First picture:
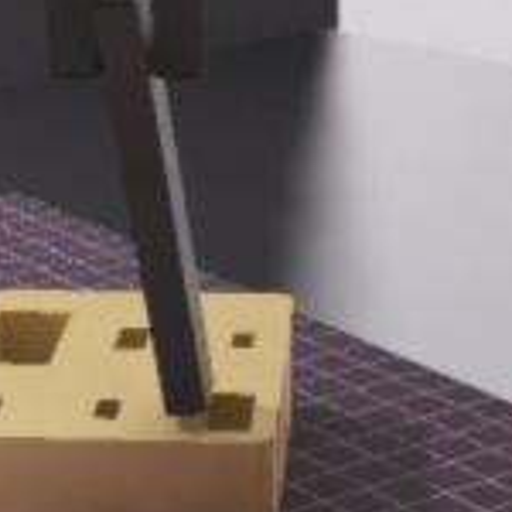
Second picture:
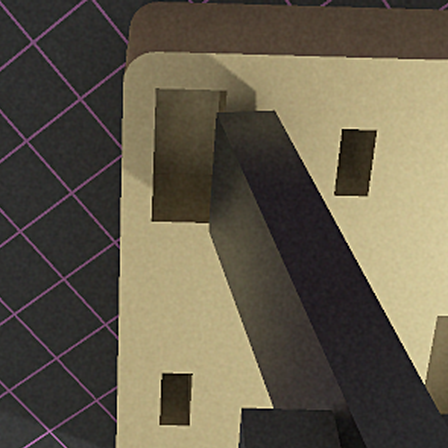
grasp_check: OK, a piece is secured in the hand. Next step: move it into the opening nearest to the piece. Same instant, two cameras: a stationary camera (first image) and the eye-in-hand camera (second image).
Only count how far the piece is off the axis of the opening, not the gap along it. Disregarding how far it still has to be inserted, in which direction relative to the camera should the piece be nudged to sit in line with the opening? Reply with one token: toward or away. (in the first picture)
toward
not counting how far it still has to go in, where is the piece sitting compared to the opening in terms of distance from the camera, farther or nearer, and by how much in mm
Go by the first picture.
farther, 2 mm
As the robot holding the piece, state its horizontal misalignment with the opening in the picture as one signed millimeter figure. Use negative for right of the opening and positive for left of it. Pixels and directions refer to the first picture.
+10 mm
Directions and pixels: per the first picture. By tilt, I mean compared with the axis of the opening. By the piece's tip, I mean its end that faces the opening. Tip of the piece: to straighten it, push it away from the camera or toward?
Away
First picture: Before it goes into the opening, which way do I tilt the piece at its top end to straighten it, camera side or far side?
Camera side
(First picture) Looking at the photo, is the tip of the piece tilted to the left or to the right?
To the right.
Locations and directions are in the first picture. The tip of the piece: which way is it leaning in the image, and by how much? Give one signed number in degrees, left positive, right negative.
-9.0°
